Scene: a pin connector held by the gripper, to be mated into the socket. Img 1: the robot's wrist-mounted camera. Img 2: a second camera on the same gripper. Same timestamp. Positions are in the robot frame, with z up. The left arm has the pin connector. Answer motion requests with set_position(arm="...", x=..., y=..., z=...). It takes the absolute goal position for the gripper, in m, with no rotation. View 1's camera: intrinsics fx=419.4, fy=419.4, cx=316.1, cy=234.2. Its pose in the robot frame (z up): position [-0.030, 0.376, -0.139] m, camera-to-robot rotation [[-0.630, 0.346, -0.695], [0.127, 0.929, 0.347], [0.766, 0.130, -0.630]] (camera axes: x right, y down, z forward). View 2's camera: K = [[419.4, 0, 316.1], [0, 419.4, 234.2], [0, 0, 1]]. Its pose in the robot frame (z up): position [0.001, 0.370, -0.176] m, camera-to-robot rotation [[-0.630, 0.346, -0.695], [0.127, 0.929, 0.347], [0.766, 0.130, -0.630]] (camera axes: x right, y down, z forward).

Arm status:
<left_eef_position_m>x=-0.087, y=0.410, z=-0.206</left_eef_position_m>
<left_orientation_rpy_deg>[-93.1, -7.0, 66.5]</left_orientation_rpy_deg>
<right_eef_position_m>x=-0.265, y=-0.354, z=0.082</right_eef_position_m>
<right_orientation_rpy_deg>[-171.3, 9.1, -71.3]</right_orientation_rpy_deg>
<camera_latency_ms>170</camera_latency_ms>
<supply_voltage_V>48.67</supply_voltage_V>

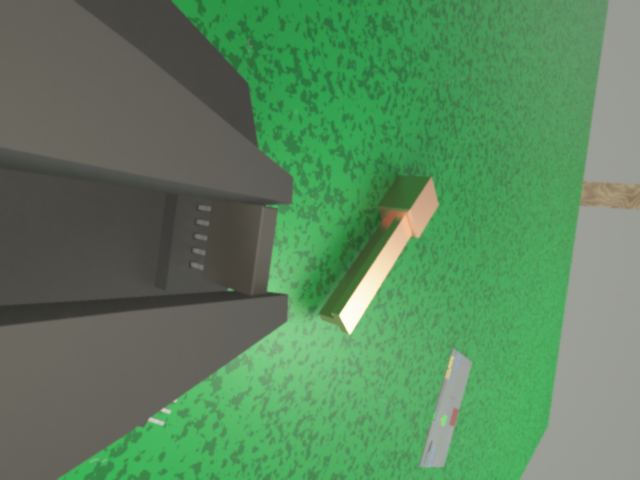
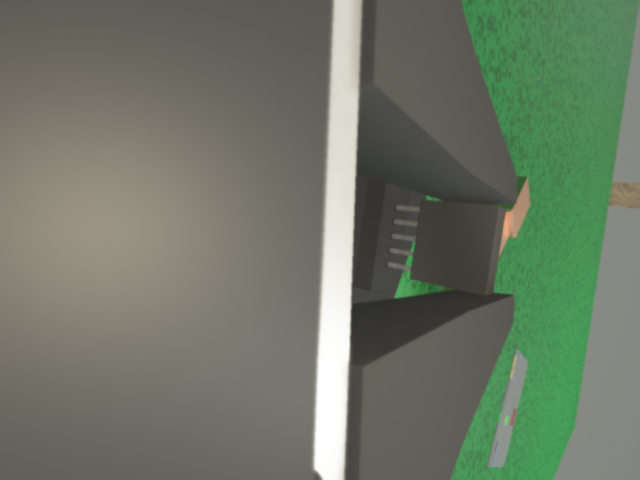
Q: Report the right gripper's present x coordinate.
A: -0.265 m

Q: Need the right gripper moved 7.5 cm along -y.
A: set_position(arm="right", x=-0.265, y=-0.429, z=0.082)

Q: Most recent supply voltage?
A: 48.67 V
